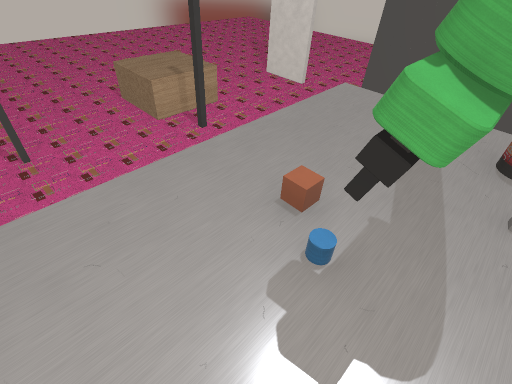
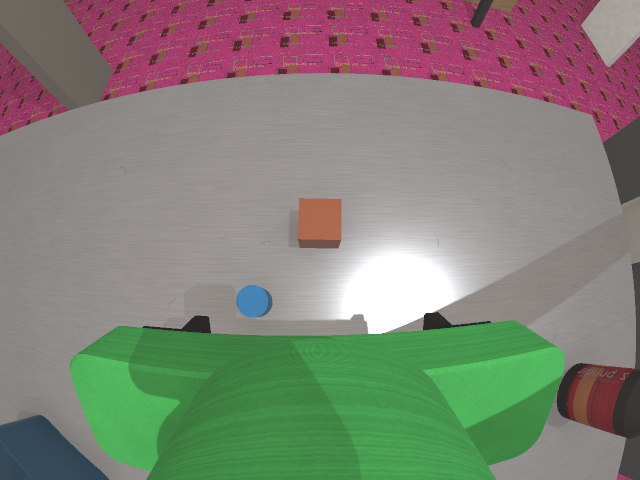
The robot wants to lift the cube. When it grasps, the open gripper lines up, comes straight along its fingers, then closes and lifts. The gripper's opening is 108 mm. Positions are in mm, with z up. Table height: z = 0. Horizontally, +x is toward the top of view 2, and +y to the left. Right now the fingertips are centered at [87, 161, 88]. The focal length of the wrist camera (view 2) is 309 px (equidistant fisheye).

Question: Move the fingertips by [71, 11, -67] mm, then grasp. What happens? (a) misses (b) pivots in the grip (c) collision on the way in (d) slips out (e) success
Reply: e

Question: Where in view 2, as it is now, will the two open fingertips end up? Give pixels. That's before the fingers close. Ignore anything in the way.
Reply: [232, 226] and [374, 224]

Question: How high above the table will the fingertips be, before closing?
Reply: 20 mm

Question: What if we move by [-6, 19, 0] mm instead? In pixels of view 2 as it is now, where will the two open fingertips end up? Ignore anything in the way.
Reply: [178, 335] and [387, 337]

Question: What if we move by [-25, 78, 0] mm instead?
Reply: [95, 354] and [269, 373]

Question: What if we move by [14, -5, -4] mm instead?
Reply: [223, 299] and [428, 295]

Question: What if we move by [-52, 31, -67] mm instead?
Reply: [202, 387] and [348, 391]
